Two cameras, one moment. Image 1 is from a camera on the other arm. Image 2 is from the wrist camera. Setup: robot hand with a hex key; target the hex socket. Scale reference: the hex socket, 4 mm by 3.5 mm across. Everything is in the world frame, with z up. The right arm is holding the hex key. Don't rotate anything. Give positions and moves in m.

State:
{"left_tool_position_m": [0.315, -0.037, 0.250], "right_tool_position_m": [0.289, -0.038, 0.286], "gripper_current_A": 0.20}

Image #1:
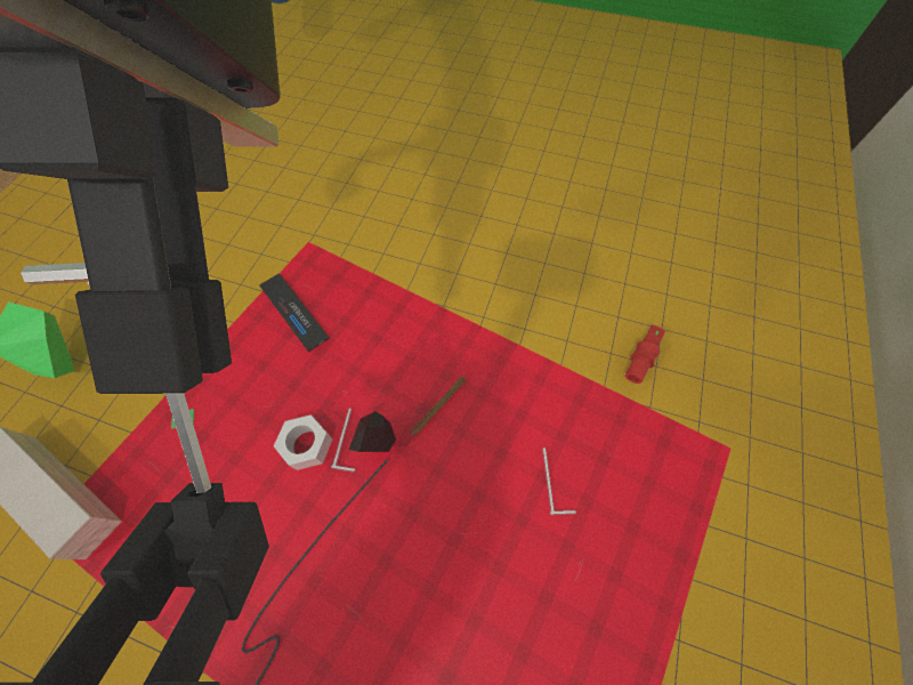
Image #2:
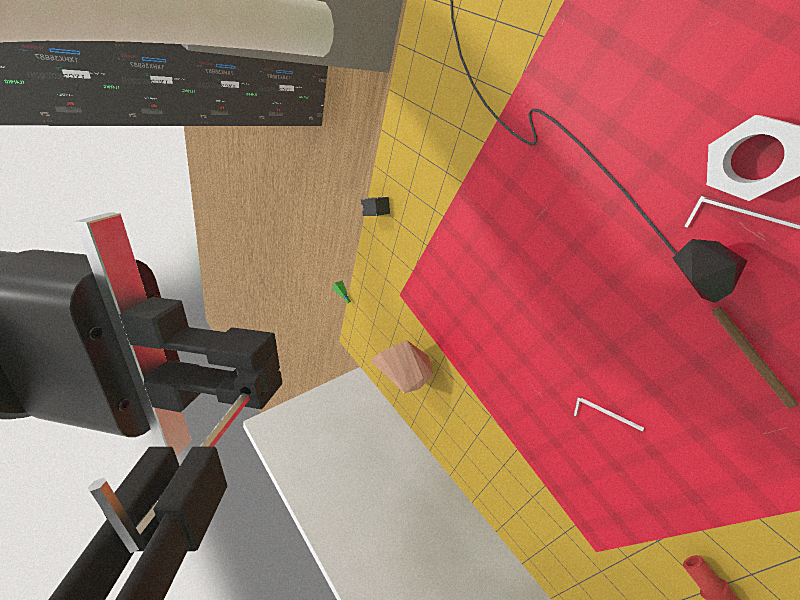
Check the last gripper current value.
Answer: 0.20 A
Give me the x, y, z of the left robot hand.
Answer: [0.315, -0.037, 0.250]
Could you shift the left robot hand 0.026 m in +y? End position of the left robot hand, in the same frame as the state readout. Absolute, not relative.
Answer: [0.315, -0.011, 0.250]
